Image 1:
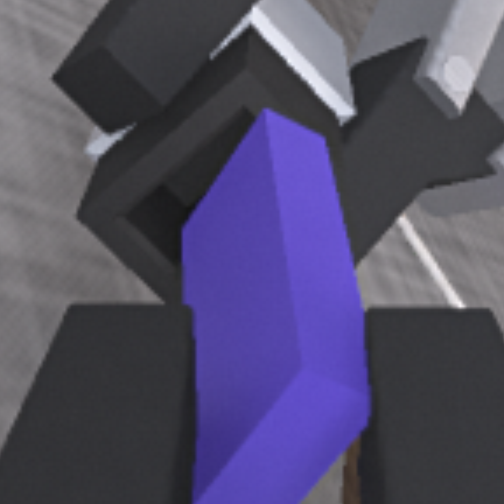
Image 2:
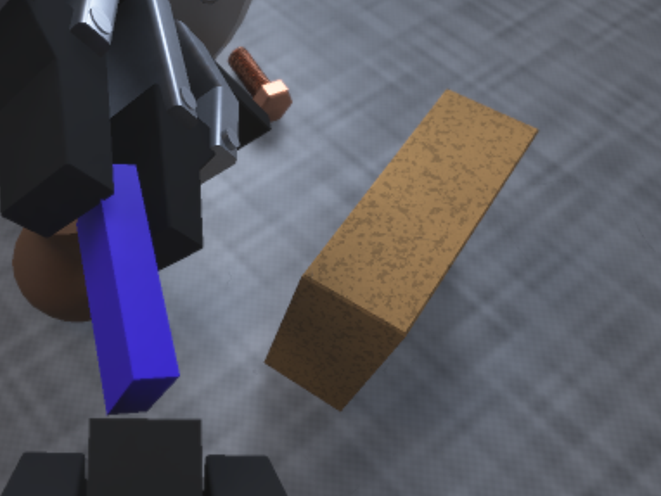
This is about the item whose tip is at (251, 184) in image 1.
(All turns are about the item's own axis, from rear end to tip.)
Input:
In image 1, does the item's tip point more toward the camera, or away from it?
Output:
Away
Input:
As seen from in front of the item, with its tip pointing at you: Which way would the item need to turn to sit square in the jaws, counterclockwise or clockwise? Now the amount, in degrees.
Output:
31.4° clockwise
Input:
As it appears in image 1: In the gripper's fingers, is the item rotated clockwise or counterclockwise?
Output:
Clockwise
